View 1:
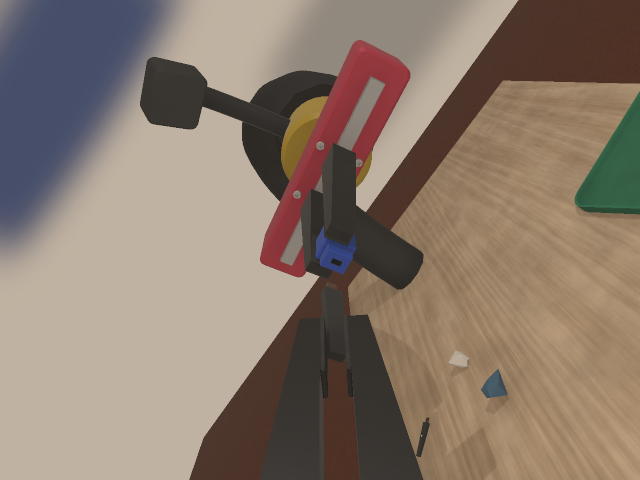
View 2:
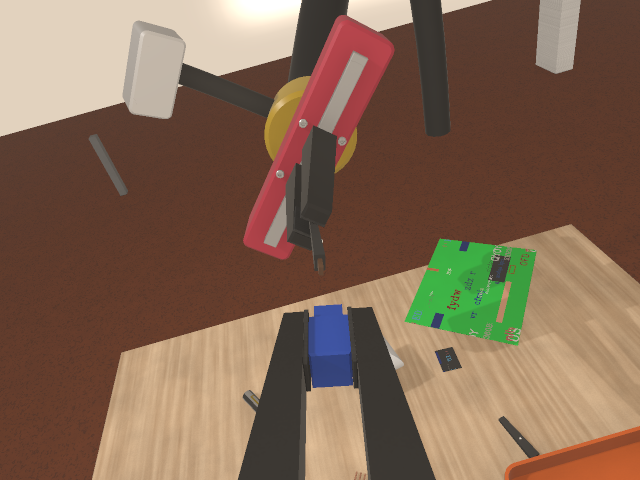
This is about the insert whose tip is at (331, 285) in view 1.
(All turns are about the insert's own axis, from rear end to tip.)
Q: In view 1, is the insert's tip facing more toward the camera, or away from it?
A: Away
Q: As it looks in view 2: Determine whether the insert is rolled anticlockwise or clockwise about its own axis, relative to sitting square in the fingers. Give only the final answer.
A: Anticlockwise
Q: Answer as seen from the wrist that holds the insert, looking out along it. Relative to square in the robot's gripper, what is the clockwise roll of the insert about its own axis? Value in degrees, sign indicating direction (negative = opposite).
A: +26
